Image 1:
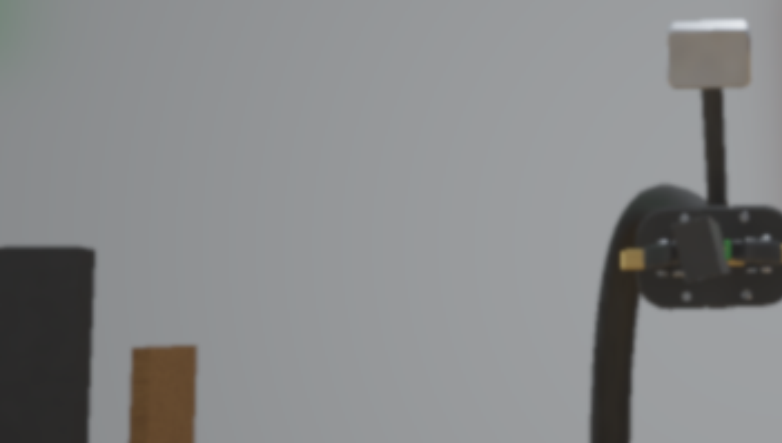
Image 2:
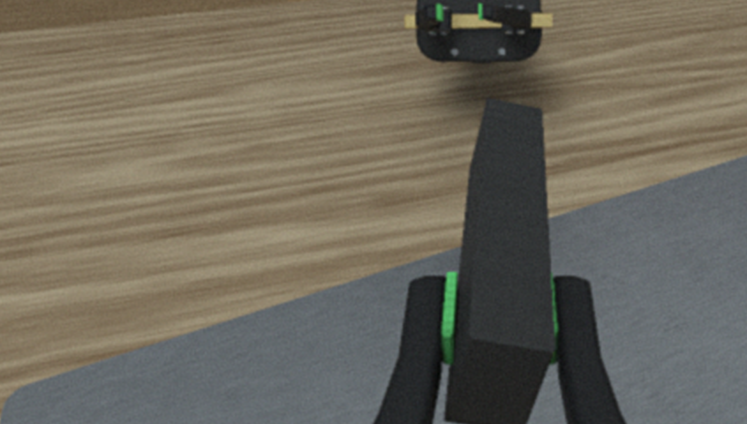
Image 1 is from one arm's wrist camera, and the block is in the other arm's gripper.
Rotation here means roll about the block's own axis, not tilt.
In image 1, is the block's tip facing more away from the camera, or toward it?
toward
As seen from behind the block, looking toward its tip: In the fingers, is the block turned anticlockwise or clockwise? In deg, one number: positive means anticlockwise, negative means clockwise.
-12
